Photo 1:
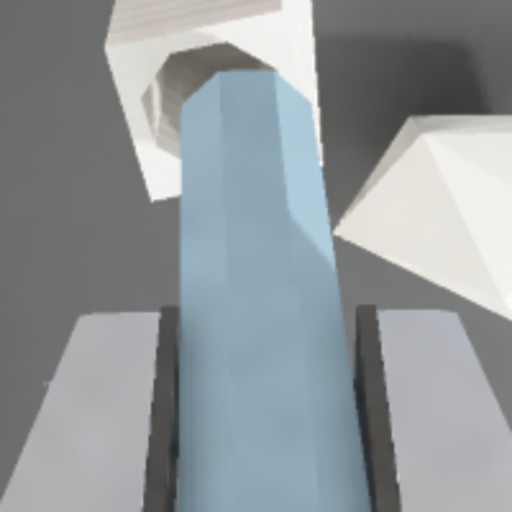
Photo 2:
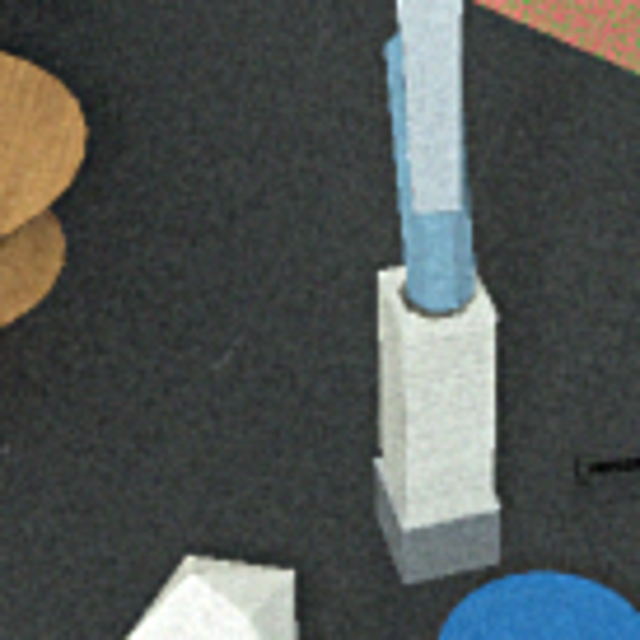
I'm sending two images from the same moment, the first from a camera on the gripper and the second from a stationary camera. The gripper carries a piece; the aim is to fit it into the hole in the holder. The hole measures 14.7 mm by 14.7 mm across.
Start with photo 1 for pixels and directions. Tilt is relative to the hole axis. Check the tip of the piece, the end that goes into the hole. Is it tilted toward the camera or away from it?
Toward the camera

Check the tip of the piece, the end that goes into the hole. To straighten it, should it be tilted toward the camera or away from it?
Away from it

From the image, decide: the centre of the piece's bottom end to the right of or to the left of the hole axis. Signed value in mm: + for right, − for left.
3.3

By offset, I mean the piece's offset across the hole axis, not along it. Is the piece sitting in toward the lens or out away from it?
in

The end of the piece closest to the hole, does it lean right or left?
It leans left.

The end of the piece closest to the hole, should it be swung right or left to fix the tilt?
It should be swung right.
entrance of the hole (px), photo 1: [215, 108]
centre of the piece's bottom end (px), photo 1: [246, 126]
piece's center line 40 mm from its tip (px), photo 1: [265, 407]
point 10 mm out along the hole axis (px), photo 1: [212, 157]
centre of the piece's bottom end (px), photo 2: [440, 285]
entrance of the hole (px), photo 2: [436, 293]
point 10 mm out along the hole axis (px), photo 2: [436, 255]
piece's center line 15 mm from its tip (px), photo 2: [436, 231]
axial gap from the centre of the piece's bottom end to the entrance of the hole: 5.0 mm
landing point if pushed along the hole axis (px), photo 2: [440, 304]
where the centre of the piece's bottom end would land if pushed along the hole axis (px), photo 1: [247, 102]

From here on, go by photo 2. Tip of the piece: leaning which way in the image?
Right
